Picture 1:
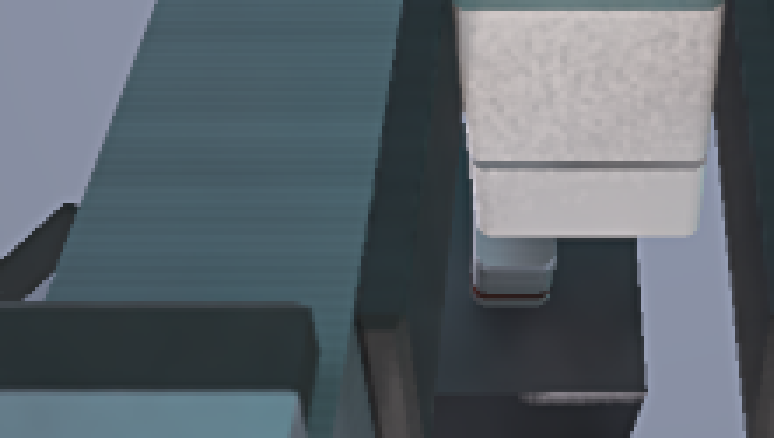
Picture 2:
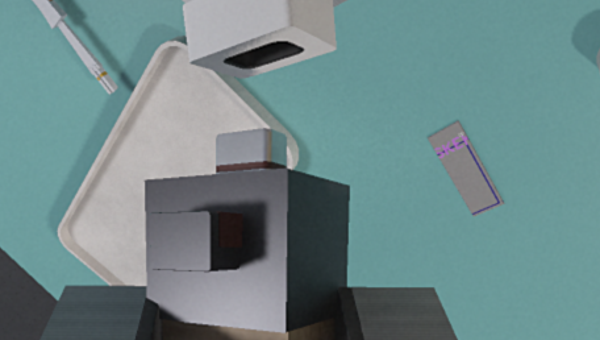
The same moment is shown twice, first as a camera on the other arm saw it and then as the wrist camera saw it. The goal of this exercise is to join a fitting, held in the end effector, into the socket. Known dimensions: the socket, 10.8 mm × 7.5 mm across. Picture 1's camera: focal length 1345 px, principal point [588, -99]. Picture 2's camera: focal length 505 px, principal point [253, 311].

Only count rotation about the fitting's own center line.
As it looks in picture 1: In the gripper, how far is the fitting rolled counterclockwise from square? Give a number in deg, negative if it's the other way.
-32

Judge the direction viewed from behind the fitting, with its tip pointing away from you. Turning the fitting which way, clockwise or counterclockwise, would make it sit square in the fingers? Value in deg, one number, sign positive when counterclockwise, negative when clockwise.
-32

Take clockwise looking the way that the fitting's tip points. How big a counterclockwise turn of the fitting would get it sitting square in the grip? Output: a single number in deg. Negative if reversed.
-32
